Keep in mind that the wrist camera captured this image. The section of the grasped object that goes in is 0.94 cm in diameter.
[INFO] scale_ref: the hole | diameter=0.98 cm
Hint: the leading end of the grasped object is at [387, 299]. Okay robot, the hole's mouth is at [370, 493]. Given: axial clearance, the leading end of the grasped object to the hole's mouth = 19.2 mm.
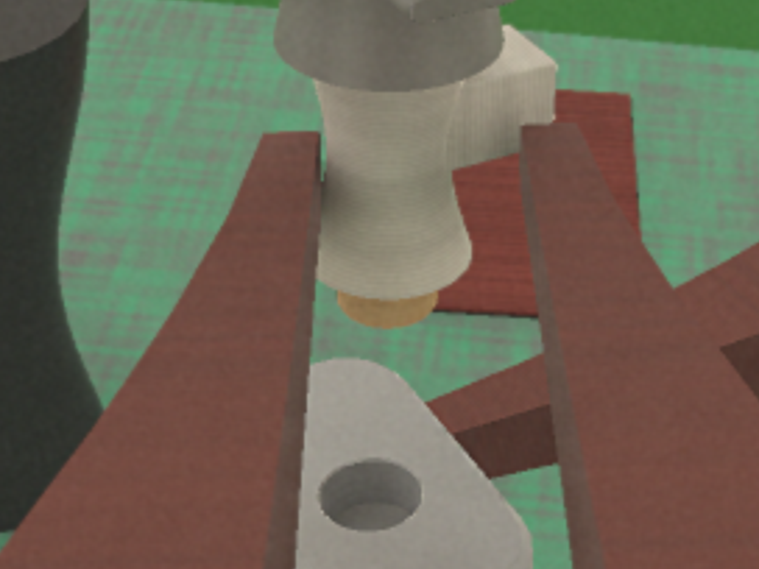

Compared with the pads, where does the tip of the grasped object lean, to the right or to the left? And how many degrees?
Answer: left, 2°
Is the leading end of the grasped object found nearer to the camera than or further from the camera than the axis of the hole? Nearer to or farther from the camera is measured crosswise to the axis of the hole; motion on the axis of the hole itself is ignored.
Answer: further
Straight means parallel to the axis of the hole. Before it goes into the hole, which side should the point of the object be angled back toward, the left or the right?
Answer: It should be angled back toward the right.
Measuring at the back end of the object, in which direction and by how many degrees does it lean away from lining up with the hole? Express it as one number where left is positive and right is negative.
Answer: -2°
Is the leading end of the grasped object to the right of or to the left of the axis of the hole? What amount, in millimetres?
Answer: right, 2.4 mm
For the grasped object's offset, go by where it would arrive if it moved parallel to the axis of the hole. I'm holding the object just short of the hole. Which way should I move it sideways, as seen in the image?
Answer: Left.
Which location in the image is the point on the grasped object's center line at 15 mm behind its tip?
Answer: [388, 161]
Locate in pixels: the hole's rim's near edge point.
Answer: [372, 529]
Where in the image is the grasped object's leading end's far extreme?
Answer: [385, 272]
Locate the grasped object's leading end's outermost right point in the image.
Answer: [434, 298]
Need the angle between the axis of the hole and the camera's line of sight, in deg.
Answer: 48°
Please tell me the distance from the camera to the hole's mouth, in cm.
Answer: 17.1 cm
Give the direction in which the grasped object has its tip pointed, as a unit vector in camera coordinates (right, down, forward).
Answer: [-0.02, 0.89, 0.46]
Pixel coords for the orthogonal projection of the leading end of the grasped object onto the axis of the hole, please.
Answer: [362, 330]
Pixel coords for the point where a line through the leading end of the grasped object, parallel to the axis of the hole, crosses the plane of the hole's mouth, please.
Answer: [394, 460]
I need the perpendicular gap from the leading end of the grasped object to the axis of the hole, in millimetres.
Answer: 5.1 mm
